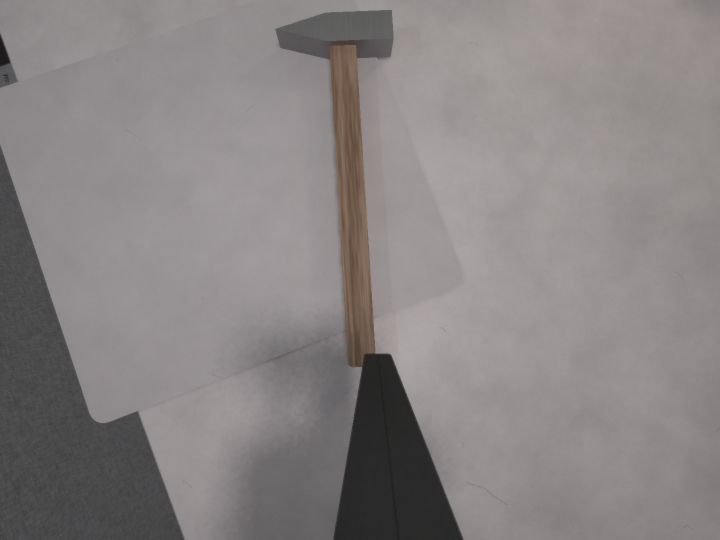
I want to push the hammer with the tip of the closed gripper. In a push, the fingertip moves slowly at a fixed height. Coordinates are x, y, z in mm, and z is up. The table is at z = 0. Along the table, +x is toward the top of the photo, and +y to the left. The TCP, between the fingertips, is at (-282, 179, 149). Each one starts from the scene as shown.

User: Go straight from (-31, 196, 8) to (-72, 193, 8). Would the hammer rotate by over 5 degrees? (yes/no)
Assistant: no

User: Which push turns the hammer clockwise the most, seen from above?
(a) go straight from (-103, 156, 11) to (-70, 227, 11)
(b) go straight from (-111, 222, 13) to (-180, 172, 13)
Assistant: (a)

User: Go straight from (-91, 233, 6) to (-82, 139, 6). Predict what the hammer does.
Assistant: It slides, and turns counterclockwise by about 55° (seen from above).

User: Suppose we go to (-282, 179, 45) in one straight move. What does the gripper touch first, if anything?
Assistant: Nothing

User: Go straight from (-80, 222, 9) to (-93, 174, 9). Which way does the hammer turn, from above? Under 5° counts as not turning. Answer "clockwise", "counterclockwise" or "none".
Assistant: counterclockwise
